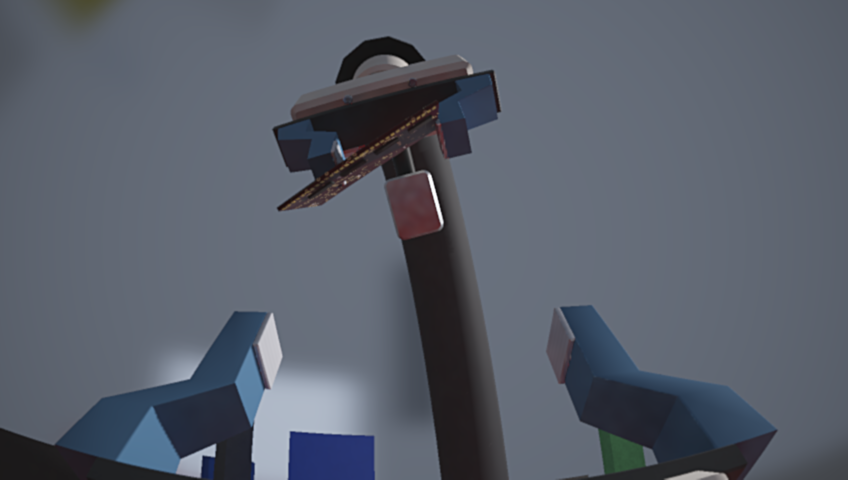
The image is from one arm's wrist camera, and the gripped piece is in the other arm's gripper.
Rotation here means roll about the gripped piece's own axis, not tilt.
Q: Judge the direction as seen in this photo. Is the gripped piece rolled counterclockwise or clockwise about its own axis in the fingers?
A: Counterclockwise
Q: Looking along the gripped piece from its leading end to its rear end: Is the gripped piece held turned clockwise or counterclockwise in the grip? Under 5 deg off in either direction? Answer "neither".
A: Counterclockwise
